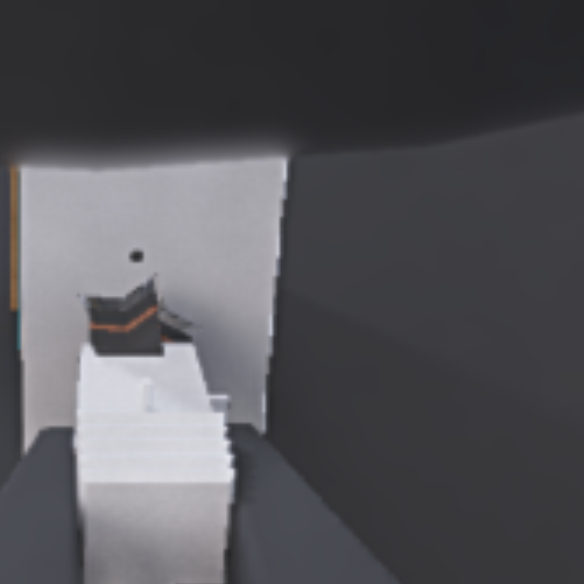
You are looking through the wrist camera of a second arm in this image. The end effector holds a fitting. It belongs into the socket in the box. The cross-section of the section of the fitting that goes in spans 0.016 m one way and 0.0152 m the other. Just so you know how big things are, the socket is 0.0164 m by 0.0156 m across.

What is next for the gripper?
It's lined up and straight, so push it straight in.
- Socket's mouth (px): (133, 329)
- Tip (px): (133, 334)
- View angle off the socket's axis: 34 degrees
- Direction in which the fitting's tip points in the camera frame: [-0.01, -0.50, 0.87]
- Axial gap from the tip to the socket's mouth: 2 mm
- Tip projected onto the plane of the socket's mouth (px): (133, 328)
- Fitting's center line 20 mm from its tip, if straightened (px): (142, 417)
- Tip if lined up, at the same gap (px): (134, 335)
